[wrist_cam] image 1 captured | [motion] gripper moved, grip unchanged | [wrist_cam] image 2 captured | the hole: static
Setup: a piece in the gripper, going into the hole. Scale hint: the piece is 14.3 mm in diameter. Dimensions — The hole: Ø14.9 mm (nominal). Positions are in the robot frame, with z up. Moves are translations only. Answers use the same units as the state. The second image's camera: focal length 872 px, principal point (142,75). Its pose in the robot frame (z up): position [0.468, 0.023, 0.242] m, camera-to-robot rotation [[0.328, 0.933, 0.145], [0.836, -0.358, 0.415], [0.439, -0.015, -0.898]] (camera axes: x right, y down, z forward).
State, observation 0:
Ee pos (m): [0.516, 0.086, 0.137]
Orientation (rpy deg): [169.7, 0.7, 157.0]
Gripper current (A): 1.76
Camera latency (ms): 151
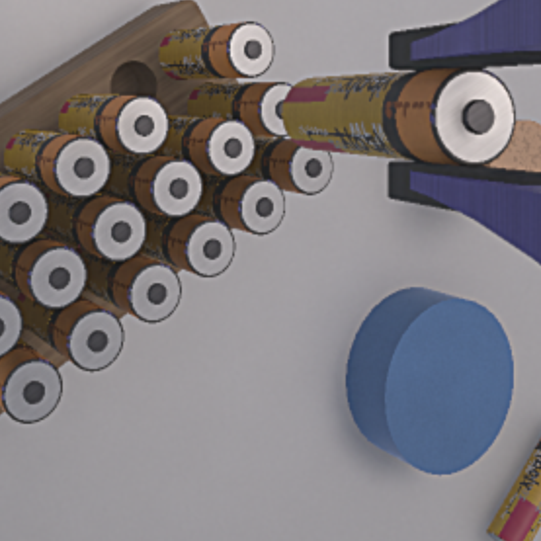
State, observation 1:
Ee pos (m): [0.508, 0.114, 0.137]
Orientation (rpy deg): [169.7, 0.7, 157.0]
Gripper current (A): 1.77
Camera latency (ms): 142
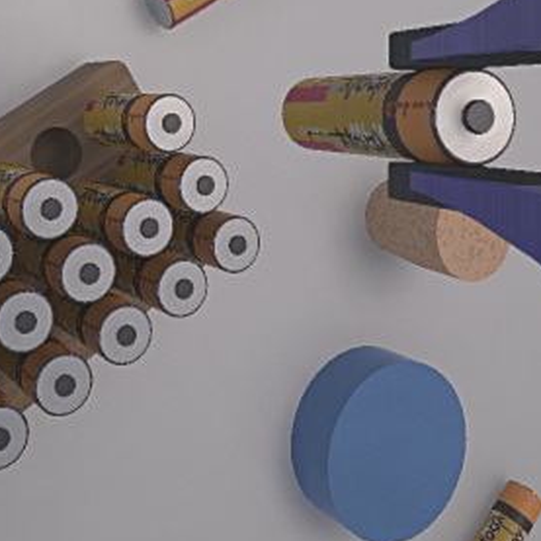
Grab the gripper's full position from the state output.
[0.508, 0.114, 0.137]
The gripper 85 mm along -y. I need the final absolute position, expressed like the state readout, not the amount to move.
[0.508, 0.029, 0.137]
